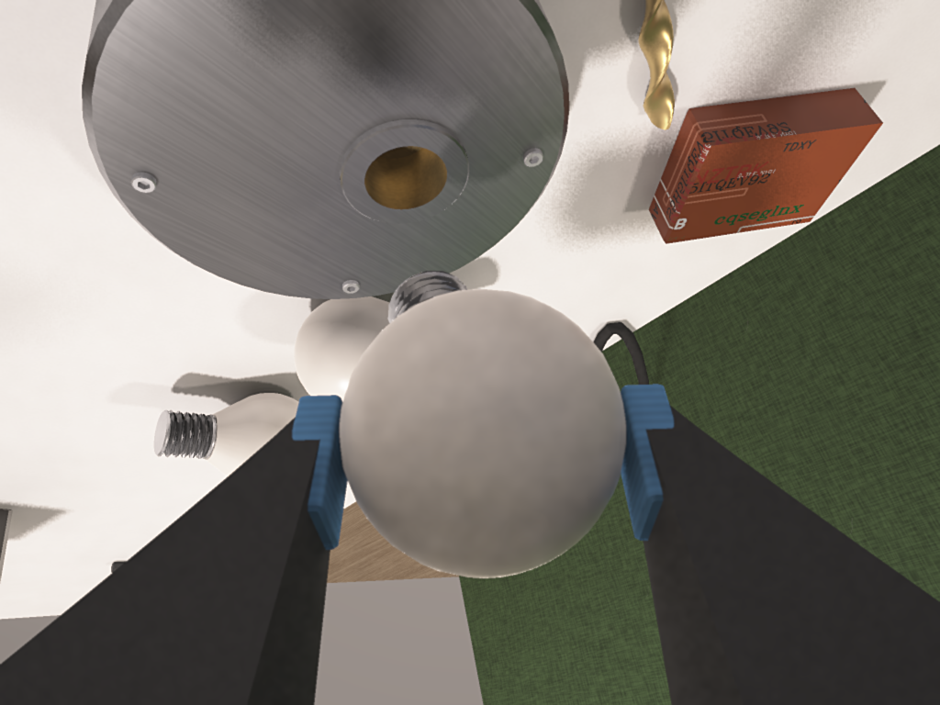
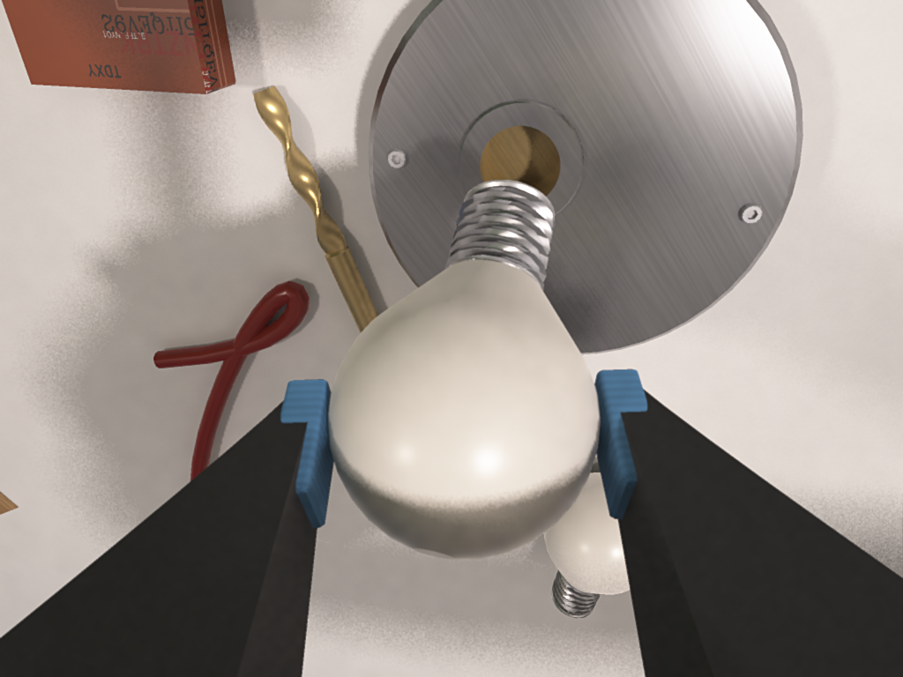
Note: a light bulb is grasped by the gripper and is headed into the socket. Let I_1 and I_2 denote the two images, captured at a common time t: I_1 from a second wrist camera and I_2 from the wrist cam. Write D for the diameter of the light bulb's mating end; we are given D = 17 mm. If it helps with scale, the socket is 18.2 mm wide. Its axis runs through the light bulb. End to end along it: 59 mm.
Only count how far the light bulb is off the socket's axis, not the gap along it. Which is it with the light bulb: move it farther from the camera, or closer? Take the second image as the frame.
Move it farther from the camera, 2 mm.
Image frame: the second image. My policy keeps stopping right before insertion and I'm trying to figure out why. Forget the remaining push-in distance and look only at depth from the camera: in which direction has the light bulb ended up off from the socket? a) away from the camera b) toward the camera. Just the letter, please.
b
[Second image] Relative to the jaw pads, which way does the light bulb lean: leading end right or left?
Right
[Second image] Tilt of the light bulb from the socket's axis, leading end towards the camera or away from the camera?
Towards
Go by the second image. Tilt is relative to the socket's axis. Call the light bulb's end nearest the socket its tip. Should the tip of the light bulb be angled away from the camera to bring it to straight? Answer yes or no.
yes
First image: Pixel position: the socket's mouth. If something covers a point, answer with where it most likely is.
(406, 179)
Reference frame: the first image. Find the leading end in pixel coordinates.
(430, 309)
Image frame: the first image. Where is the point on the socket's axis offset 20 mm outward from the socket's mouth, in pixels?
(421, 249)
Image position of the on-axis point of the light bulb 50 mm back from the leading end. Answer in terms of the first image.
(503, 479)
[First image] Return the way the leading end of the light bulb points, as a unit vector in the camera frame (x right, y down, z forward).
[-0.24, -0.48, 0.84]
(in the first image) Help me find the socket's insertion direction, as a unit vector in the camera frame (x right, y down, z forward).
[-0.20, -0.85, 0.49]
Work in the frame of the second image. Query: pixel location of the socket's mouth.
(519, 167)
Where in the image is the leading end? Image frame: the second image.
(508, 210)
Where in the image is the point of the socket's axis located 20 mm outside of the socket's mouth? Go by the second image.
(511, 196)
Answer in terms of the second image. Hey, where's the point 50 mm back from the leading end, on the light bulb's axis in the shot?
(447, 489)
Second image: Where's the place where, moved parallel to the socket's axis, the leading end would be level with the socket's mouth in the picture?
(523, 158)
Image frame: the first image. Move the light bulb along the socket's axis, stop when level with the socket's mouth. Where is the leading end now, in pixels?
(404, 186)
